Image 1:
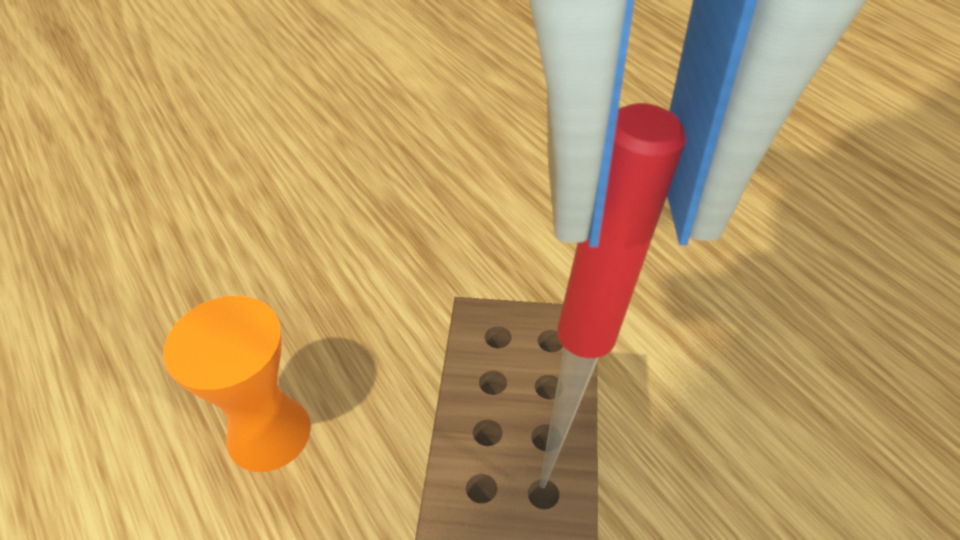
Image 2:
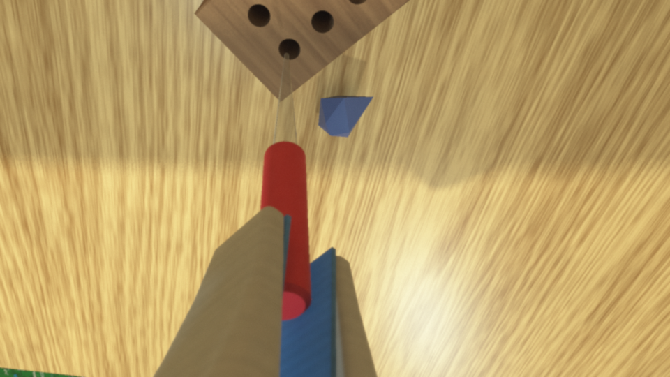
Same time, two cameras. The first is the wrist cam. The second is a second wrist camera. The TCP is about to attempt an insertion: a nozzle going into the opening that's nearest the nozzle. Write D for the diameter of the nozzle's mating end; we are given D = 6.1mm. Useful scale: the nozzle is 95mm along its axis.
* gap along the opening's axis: 4.9 mm
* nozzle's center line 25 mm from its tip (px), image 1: (559, 426)
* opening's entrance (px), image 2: (289, 49)
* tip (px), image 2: (286, 54)
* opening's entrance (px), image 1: (543, 494)
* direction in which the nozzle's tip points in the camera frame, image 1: [-0.06, 0.66, 0.75]
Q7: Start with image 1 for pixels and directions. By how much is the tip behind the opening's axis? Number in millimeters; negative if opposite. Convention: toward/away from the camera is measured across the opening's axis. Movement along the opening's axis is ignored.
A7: -0.3
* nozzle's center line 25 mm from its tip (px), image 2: (286, 94)
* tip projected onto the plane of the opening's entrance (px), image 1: (541, 495)
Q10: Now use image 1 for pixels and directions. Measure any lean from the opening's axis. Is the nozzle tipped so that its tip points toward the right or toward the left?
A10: Its tip points toward the left.
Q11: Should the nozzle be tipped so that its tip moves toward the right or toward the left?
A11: Its tip should move toward the right.
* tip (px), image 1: (542, 485)
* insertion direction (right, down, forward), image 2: [0.00, -0.59, 0.81]
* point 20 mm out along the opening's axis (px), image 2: (284, 75)
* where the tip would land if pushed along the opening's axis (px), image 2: (287, 48)
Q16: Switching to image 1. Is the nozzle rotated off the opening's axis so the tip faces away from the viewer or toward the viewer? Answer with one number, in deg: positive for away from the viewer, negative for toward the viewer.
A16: -1
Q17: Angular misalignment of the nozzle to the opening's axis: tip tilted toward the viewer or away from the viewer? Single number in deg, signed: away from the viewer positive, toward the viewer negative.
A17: -1
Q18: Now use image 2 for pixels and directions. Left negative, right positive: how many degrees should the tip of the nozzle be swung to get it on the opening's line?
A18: 4°
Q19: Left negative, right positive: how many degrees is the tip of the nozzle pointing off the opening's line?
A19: -4°
